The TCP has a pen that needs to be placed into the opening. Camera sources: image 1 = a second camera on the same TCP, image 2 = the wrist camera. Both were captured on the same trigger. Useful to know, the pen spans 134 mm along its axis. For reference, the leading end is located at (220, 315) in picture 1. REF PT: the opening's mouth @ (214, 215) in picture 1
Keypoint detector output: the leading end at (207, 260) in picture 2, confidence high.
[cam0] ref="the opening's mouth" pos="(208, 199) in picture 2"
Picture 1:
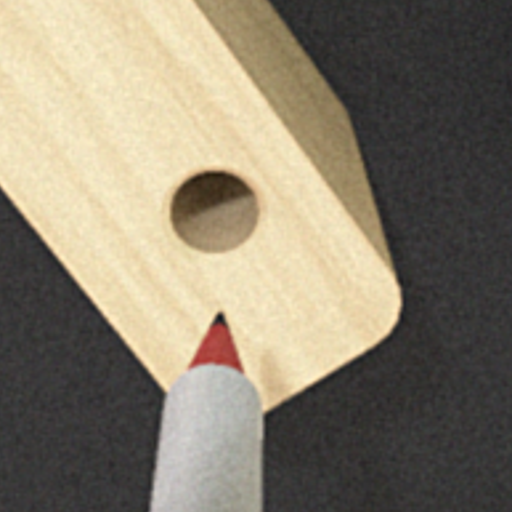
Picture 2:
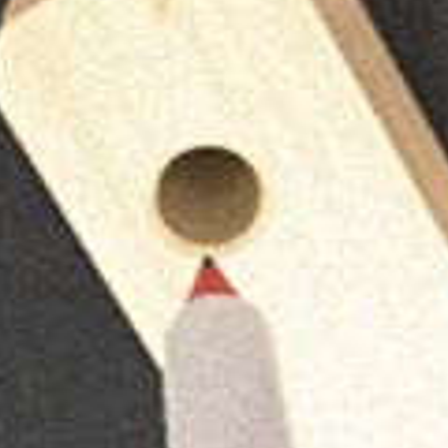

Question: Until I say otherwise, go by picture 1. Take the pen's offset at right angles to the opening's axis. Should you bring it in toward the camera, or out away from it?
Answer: In toward the camera
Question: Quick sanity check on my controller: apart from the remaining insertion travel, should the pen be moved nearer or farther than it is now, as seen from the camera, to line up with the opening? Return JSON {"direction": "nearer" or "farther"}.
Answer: {"direction": "nearer"}
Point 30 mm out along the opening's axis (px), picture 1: (218, 316)
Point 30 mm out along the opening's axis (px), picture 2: (207, 301)
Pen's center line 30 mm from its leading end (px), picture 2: (224, 384)
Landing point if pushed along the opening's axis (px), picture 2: (208, 179)
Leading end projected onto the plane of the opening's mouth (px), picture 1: (216, 232)
